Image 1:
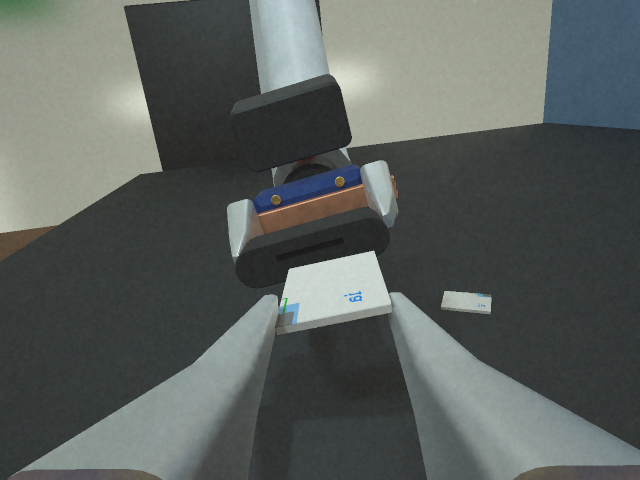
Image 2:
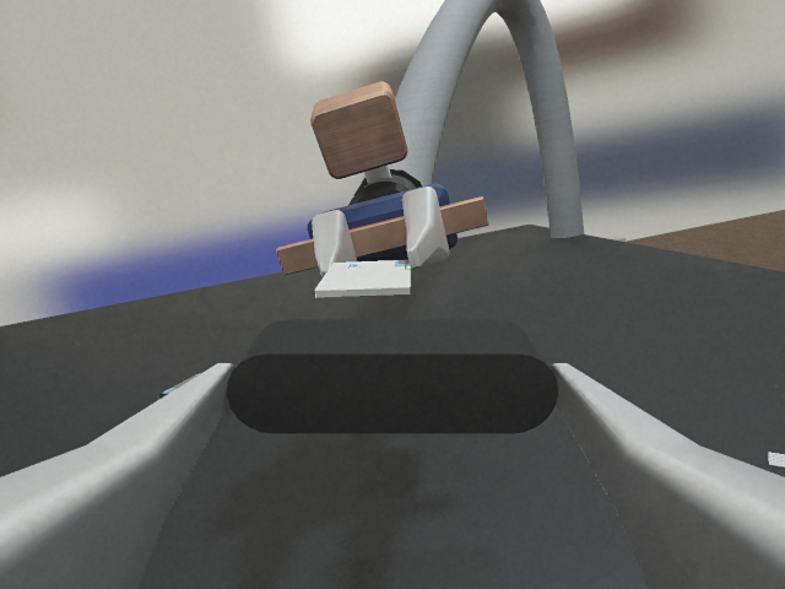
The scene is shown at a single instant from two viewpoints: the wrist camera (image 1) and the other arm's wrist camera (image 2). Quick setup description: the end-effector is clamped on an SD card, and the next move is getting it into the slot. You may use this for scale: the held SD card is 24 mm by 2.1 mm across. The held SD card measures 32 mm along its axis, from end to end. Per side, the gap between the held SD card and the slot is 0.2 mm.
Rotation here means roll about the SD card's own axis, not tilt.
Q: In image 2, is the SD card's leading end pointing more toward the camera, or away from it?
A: Toward

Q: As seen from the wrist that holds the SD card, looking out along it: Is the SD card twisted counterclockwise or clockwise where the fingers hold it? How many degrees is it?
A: 11.6° counterclockwise

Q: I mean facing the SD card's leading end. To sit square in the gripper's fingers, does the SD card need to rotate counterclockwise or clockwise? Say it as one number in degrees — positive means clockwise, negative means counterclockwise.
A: -11.6

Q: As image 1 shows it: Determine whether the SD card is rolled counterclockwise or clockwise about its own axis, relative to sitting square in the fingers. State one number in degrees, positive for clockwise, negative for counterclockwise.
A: -11.6
